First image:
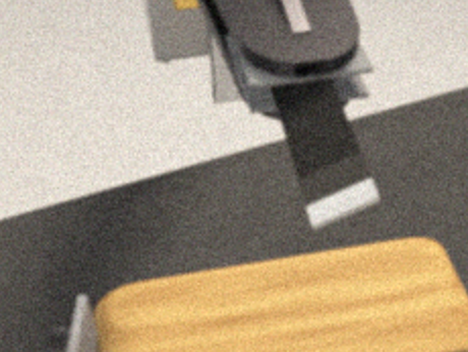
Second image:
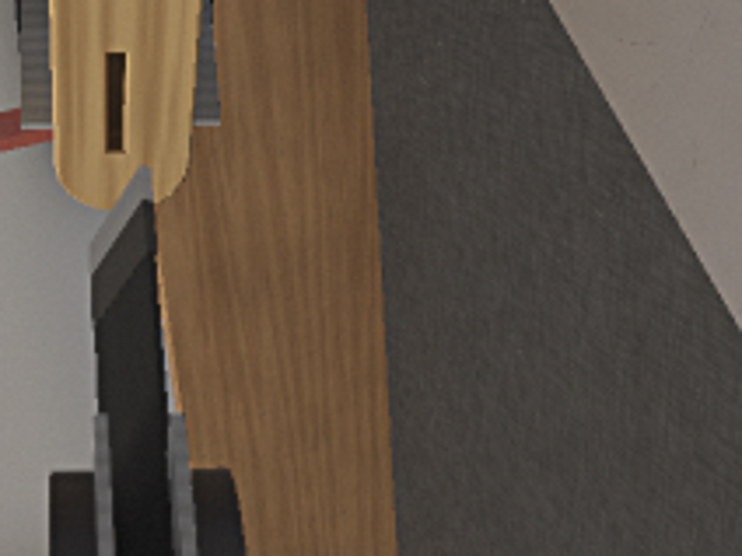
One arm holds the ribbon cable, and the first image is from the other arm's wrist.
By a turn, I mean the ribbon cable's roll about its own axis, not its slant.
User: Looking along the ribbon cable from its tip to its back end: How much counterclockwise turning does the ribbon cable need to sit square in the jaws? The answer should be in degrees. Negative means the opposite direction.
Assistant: -24.4

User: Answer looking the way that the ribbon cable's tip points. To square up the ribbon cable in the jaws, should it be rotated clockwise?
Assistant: no

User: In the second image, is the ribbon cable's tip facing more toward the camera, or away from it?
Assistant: away
